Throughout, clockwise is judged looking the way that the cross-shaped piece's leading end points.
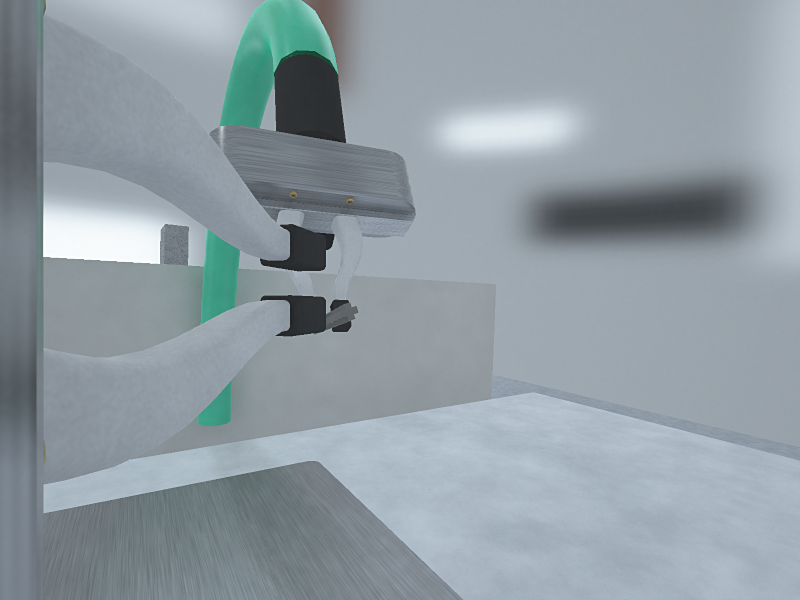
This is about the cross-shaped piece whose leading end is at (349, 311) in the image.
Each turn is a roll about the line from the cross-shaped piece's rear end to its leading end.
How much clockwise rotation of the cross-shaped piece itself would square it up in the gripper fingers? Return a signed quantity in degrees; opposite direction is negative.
-17
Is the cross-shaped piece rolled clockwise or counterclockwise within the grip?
Clockwise
